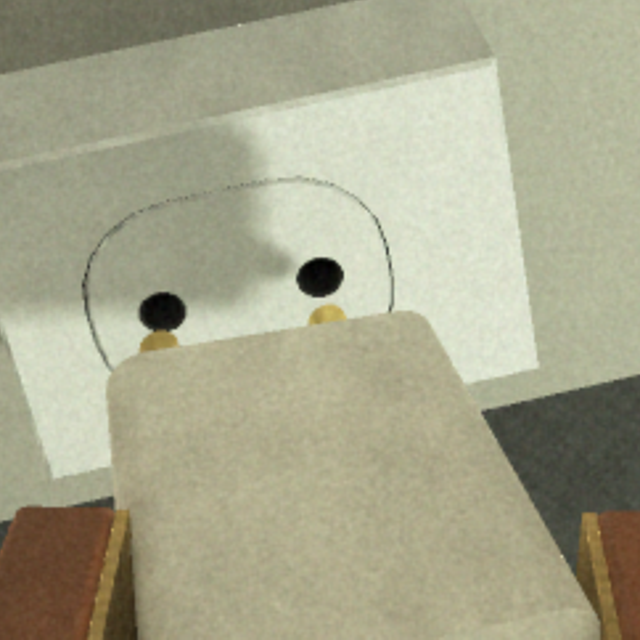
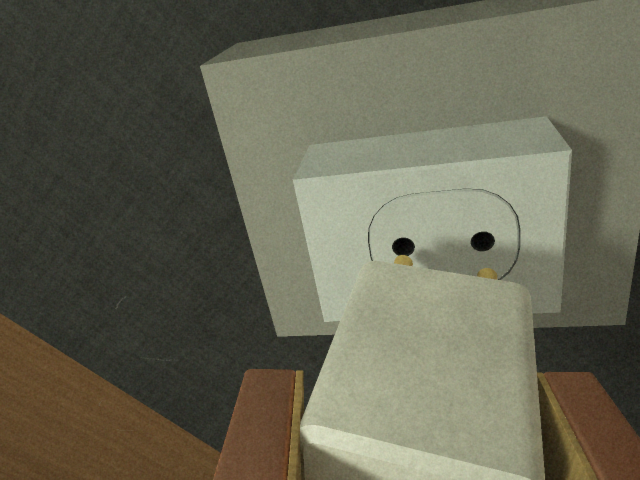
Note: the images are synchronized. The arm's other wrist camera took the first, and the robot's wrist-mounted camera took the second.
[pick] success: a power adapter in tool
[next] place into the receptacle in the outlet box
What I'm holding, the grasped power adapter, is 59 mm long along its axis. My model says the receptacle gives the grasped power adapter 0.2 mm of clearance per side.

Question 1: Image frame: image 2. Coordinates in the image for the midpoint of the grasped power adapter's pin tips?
(444, 267)
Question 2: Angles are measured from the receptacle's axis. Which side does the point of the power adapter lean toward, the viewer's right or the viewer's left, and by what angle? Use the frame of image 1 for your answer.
The viewer's left, 8°
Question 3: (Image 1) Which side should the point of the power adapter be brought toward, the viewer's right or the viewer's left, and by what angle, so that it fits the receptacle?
The viewer's right, 8°
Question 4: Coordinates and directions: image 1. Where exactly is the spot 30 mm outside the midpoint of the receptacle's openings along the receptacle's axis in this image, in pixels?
(257, 473)
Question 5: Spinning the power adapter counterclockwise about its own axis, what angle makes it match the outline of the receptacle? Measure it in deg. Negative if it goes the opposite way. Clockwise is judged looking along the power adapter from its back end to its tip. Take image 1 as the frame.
10
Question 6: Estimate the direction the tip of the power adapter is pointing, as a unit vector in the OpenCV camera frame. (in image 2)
[0.29, -0.53, 0.80]
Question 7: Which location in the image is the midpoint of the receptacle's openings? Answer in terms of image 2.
(442, 244)
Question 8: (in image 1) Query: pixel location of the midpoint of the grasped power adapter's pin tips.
(243, 331)
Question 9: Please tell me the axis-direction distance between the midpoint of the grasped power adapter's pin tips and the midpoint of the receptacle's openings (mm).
8.7 mm
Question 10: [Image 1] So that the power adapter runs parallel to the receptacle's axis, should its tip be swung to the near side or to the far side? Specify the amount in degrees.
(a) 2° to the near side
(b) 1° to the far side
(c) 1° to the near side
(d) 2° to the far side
a
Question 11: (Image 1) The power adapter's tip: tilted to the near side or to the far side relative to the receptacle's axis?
far side
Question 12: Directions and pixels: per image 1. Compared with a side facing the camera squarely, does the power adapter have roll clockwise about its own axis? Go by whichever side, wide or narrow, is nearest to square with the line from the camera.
yes
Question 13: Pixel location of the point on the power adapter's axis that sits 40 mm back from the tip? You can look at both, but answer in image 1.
(332, 595)
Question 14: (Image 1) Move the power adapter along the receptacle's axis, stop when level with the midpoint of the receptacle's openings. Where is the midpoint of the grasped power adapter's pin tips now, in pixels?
(239, 287)
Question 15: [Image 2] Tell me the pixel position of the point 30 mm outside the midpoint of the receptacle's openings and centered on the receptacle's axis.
(450, 324)
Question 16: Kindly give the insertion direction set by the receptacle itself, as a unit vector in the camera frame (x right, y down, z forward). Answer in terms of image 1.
[-0.14, -0.38, 0.92]
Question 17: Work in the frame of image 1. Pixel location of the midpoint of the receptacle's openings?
(241, 294)
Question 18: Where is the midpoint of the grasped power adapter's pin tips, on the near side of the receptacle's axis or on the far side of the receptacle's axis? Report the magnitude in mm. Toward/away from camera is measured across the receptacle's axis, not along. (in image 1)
near side, 1.1 mm
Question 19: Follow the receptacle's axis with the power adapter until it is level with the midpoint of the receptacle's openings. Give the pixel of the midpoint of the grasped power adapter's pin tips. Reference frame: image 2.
(442, 248)
